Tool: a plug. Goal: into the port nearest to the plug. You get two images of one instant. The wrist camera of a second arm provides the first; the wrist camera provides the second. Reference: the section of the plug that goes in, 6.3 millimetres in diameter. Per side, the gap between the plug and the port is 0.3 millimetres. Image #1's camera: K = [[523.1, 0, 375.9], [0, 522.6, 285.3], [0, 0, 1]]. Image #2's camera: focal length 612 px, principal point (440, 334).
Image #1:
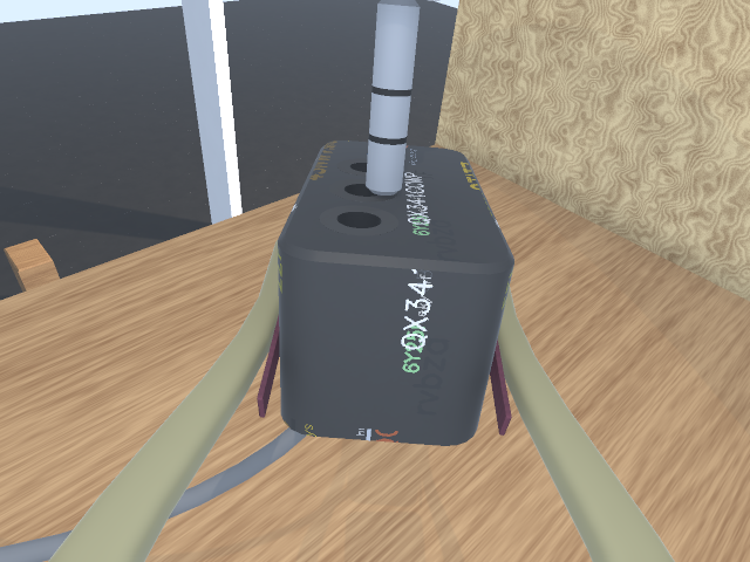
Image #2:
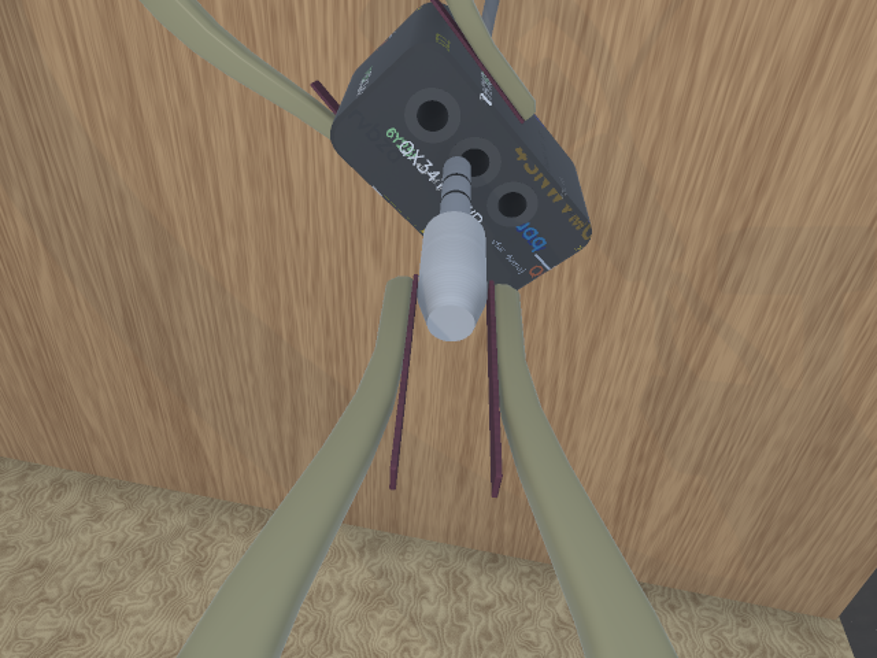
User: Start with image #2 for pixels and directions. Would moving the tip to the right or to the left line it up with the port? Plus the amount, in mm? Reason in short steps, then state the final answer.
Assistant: Tip at (457, 167), port at (474, 162)
Gap along the axis ≈ 0.7 mm
Pushed straight in, it lands at (457, 166)
Its miss has a component of 17.0 px to the left
Scale that way ≈ 4.33 px/mm
Offset = 17.0 / 4.33 = 3.9 mm
Answer: right, 3.9 mm

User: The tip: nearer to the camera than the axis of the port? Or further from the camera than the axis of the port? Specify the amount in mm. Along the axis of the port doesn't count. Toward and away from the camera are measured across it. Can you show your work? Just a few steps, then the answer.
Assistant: Image #2: tip at (457, 167), port at (474, 162)
Image #1: tip at (383, 191), port at (363, 190)
Let g be the gap along the axis, d the offset away from image #2's camera, and s the offset to the right in image #2
s ≈ -3.9 mm
In image #2 it looks 1.0 mm out along the axis: 0.44 g + 0.9 d + 0.03 s = 1.0
In image #1 it looks 0.0 mm out along the axis: 0.95 g + 0.24 d + 0.22 s = 0.0
Solving: g = 0.7 mm, d = 0.9 mm
Answer: further, 0.9 mm

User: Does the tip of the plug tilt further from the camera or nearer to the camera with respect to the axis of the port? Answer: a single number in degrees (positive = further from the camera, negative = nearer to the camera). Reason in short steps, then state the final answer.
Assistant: If it were straight, the plug would be seen about 26° from end-on
It's seen about 26° from end-on
Its tail end leans 26 - 26 = 0°
Answer: 0

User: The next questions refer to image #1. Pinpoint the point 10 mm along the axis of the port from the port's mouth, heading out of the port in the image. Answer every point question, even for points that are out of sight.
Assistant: (367, 133)

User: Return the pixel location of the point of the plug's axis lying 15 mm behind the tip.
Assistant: (390, 102)

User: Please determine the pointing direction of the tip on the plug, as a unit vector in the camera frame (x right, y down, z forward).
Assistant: [-0.07, 0.87, 0.48]

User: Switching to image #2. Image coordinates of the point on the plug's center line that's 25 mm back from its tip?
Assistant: (454, 225)

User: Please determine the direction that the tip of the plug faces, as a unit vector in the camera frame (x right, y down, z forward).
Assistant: [0.04, -0.66, 0.75]

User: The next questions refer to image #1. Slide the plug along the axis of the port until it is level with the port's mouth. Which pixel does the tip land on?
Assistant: (382, 195)

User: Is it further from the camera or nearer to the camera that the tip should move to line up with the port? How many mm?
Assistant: further, 1.9 mm
